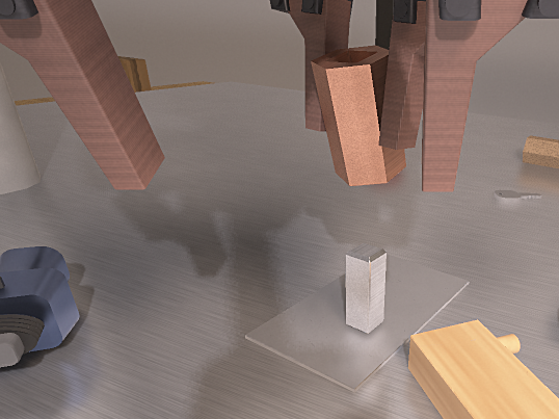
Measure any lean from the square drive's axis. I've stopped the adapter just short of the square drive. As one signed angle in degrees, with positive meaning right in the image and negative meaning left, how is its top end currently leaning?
-10°

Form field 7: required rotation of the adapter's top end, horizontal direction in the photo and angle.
Right, 10°

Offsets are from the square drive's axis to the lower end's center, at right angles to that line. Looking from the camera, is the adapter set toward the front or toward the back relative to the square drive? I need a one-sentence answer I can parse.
It is set toward the back.

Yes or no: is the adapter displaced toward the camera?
No

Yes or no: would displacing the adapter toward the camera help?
Yes

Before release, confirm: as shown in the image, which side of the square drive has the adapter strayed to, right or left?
Right

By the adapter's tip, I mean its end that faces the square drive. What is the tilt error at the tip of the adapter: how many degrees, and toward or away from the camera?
10° away from the camera

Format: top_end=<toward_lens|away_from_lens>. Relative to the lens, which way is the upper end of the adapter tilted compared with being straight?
top_end=toward_lens
